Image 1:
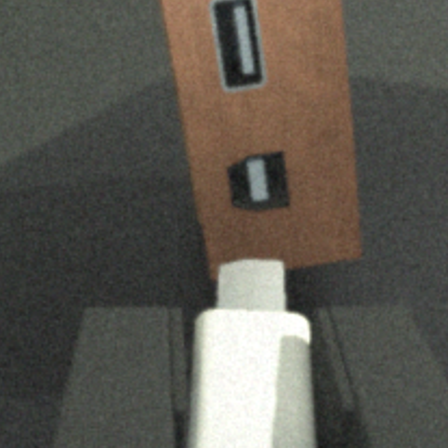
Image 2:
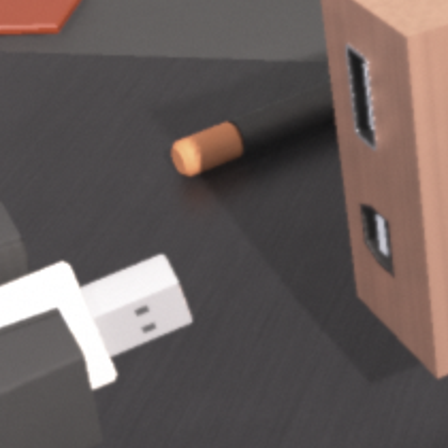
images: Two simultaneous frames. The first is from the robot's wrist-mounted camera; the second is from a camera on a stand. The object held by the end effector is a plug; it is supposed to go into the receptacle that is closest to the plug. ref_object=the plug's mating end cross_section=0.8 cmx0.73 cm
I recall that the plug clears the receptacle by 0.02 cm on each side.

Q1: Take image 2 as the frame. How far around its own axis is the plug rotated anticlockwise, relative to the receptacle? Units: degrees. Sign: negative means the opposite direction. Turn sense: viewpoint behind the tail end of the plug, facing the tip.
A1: -10.5

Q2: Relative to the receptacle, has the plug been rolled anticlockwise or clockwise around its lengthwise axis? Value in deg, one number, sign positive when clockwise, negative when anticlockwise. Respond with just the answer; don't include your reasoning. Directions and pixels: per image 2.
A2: 10.5

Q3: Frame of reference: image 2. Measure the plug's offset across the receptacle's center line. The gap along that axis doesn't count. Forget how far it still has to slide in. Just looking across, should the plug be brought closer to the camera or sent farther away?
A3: closer

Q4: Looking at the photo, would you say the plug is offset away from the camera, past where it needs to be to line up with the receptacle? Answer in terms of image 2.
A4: Yes

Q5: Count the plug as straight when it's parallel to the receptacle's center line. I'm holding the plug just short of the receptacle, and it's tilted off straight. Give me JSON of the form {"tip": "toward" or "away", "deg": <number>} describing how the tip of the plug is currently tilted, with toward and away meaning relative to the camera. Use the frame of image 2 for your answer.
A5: {"tip": "toward", "deg": 10.1}

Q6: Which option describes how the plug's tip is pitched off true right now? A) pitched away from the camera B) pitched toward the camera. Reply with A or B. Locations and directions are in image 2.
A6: B
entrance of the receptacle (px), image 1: [258, 183]
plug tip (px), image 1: [249, 284]
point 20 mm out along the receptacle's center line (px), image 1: [275, 251]
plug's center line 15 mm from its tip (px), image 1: [248, 377]
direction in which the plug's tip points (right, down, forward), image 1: [0.06, -0.68, 0.73]
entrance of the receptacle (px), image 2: [376, 236]
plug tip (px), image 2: [177, 284]
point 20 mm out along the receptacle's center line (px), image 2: [245, 284]
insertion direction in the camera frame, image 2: [0.87, -0.33, 0.37]
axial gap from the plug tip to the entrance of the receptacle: 28.0 mm
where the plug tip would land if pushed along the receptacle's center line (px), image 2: [362, 217]
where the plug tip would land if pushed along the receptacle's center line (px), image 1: [230, 181]

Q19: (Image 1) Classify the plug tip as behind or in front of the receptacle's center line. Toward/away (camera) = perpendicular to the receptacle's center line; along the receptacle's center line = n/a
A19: in front

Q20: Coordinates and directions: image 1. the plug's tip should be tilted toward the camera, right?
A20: no

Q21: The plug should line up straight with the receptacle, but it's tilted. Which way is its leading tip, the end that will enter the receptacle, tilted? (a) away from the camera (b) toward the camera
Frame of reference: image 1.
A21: b

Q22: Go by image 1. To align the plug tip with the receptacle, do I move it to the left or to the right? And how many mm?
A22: 4.1 mm right

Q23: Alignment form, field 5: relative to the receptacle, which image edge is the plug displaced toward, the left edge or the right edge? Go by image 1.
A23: Left edge
